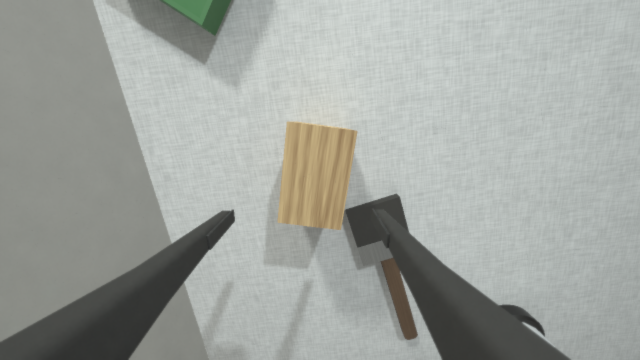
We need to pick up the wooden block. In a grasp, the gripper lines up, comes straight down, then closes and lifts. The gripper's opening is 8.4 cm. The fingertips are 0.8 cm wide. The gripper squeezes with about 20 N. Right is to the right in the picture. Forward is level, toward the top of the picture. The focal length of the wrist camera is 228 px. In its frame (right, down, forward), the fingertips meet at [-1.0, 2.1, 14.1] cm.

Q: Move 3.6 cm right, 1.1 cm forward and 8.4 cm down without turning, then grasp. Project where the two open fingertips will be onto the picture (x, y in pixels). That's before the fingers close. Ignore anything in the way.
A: [302, 170] and [389, 169]

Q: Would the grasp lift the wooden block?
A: No.
